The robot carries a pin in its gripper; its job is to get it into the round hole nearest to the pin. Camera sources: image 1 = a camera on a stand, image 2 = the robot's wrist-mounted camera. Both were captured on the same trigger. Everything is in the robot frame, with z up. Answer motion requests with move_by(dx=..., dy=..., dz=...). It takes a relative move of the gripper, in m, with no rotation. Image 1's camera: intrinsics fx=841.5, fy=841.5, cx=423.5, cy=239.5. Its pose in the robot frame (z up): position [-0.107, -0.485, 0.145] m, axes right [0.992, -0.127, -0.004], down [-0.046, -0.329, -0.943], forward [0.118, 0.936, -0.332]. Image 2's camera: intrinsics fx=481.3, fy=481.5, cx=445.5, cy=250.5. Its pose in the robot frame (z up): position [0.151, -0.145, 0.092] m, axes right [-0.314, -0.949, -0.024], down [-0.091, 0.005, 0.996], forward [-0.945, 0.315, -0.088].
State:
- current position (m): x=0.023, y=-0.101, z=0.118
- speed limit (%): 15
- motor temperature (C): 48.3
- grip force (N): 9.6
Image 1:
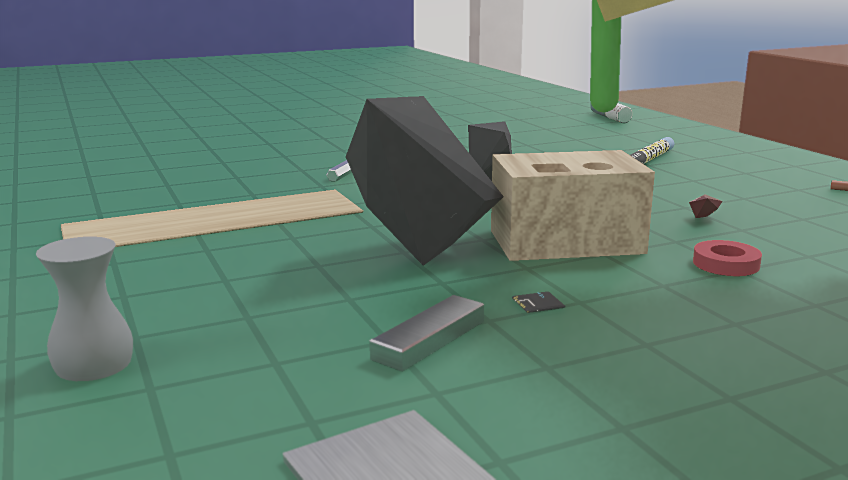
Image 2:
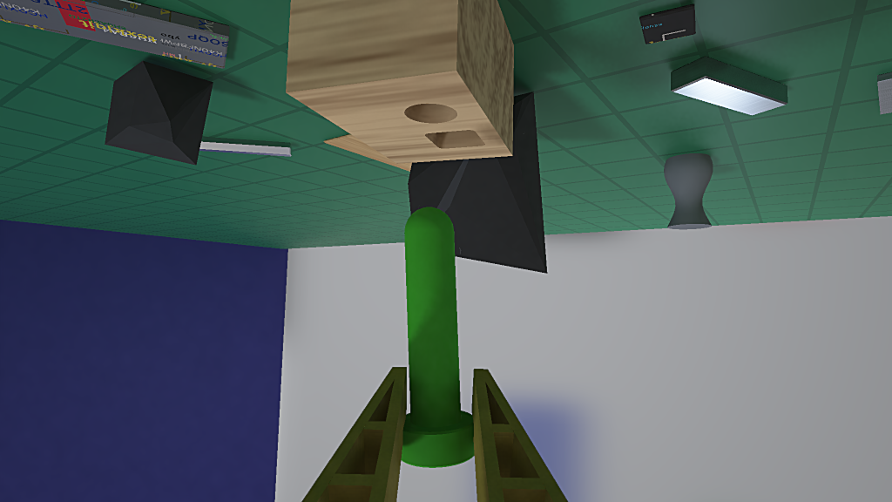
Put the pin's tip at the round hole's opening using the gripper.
move_by(dx=-0.001, dy=0.000, dz=-0.027)

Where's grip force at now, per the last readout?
9.6 N

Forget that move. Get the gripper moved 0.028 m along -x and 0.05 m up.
move_by(dx=-0.028, dy=0.000, dz=0.050)
